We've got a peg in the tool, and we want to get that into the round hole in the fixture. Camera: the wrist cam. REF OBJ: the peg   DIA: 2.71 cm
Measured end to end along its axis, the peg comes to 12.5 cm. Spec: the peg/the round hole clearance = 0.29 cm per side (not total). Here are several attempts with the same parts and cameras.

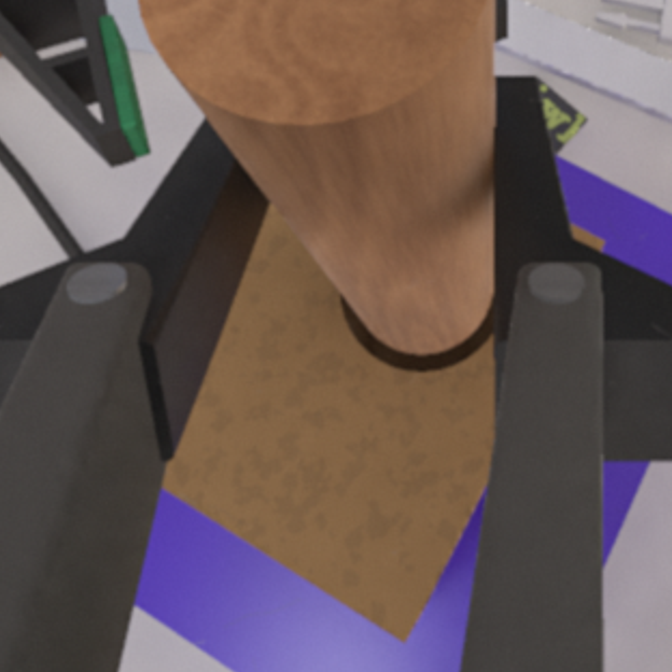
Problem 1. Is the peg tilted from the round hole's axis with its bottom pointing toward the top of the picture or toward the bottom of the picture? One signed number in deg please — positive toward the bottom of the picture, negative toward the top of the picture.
0
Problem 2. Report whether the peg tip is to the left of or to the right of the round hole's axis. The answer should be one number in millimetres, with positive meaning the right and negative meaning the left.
0.1
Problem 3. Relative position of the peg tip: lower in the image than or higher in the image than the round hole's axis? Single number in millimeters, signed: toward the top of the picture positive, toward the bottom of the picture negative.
0.2
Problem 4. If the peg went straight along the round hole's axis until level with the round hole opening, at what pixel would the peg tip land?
(424, 283)
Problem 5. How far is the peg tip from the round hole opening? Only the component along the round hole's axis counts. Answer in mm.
Unclear from nearly end-on: probably 0 to 13 mm. A look from the side would settle it.

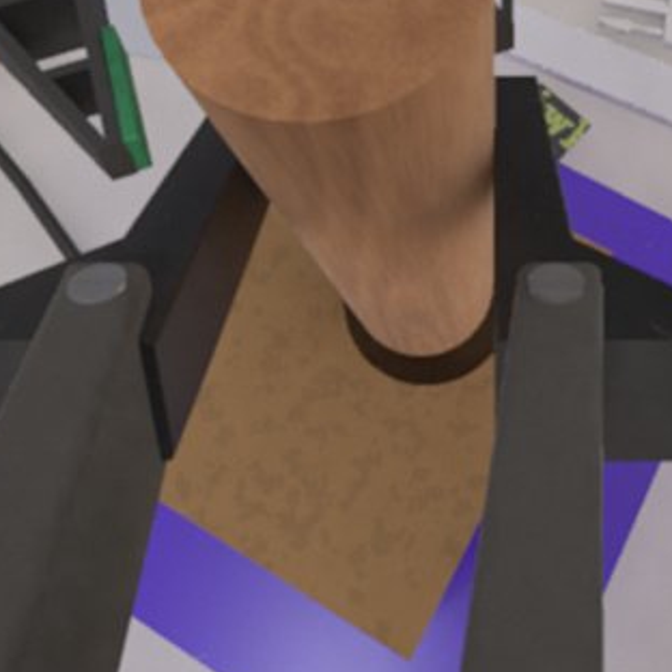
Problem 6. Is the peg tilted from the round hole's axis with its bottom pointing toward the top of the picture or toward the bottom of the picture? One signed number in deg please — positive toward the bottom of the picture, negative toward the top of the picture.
0
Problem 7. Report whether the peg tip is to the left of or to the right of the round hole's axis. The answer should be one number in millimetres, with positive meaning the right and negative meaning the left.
-1.1
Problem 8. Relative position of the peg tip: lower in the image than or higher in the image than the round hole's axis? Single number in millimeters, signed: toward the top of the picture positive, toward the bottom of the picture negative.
2.5
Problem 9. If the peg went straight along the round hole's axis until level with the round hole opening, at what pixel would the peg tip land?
(423, 284)
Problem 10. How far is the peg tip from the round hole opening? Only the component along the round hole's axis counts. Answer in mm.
Unclear from nearly end-on: probably 0 to 12 mm. A look from the side would settle it.

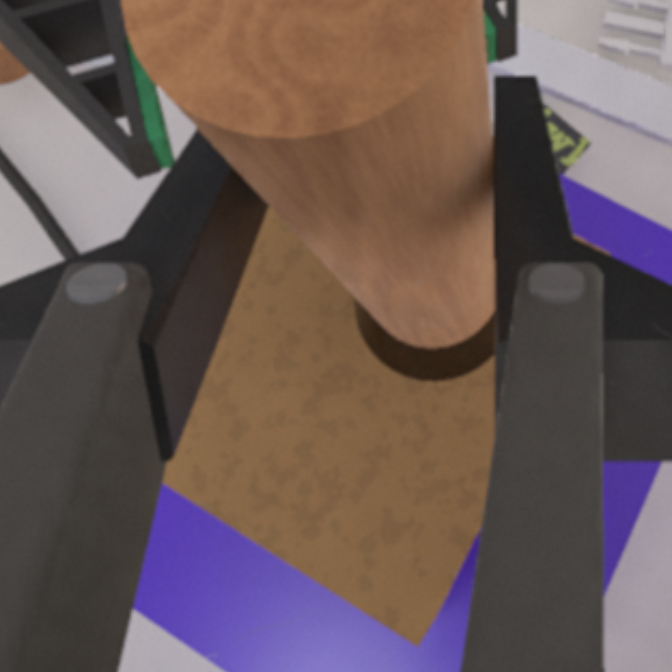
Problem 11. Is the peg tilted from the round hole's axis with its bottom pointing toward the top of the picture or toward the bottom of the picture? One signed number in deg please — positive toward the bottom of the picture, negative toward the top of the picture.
-3
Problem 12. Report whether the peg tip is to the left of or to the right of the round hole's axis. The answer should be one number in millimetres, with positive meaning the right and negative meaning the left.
0.1
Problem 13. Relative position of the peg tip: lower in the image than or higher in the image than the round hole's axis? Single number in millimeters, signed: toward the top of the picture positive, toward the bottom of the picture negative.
2.3
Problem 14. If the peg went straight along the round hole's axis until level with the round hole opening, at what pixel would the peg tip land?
(435, 285)
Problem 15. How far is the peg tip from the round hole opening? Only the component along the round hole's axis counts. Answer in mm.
Unclear from nearly end-on: probably 0 to 20 mm. A look from the side would settle it.

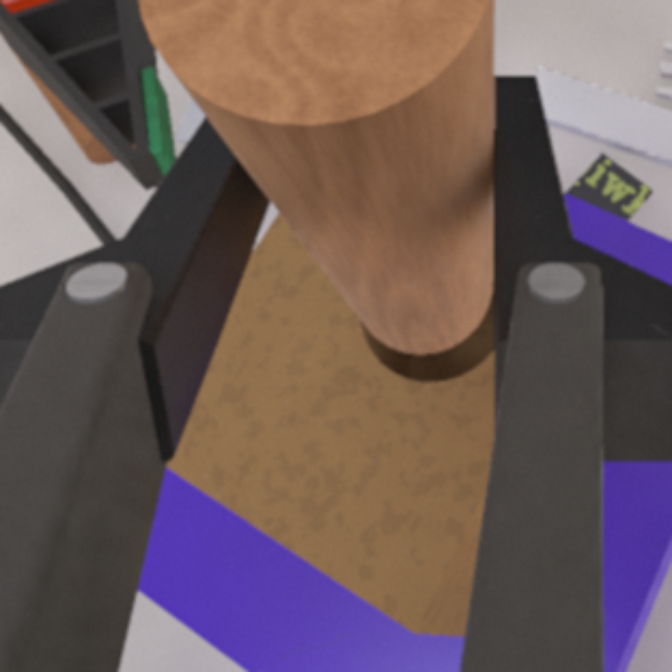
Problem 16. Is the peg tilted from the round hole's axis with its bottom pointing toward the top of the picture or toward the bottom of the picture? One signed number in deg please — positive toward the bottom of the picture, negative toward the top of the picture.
-7
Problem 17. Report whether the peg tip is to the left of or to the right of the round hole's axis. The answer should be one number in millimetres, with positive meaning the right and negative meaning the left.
1.8
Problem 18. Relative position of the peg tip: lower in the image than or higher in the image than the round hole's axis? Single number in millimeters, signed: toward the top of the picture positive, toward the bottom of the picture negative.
-2.2
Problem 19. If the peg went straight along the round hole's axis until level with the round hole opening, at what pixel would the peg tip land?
(442, 313)
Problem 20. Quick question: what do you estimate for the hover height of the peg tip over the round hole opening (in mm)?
20.9

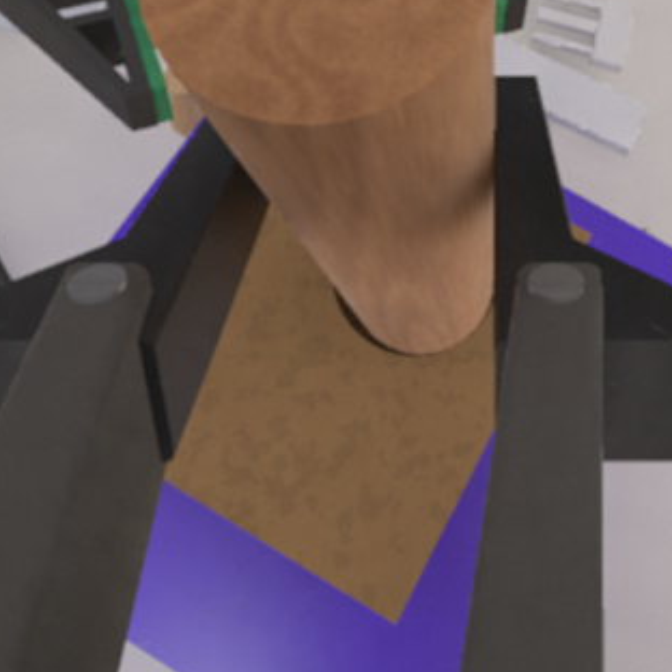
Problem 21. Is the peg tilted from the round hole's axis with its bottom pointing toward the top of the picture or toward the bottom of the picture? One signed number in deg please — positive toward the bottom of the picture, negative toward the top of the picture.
-2
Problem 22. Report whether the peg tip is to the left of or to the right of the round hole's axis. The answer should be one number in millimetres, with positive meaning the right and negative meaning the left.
1.3
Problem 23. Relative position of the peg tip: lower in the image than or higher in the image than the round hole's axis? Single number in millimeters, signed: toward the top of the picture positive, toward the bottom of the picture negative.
-2.8
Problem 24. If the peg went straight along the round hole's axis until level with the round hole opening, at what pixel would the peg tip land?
(421, 285)
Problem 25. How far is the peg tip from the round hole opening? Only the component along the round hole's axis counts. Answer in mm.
Unclear from nearly end-on: probably 0 to 14 mm. A look from the side would settle it.
